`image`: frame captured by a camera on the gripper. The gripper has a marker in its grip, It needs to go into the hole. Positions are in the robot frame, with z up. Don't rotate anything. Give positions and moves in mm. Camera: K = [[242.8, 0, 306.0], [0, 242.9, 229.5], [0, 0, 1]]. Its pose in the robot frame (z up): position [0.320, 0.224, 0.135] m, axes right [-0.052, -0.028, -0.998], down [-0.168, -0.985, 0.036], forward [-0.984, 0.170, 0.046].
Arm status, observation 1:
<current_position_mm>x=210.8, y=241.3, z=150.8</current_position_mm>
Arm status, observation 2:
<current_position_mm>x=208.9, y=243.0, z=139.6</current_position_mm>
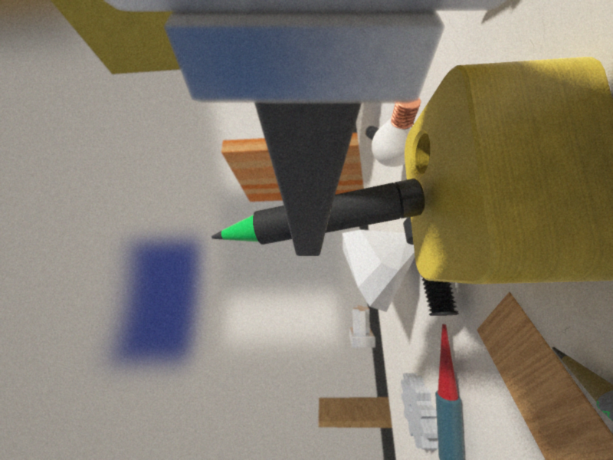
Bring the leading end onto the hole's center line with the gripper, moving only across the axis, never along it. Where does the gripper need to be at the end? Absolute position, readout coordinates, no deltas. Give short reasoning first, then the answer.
Now at x=208.9, y=243.0, z=139.6
Move by x=-2.8, y=19.5, z=0.0
x: 208.9 - 2.8 = 206.1
y: 243.0 + 19.5 = 262.5
z: 139.6 + 0.0 = 139.6
Answer: x=206.1, y=262.5, z=139.6
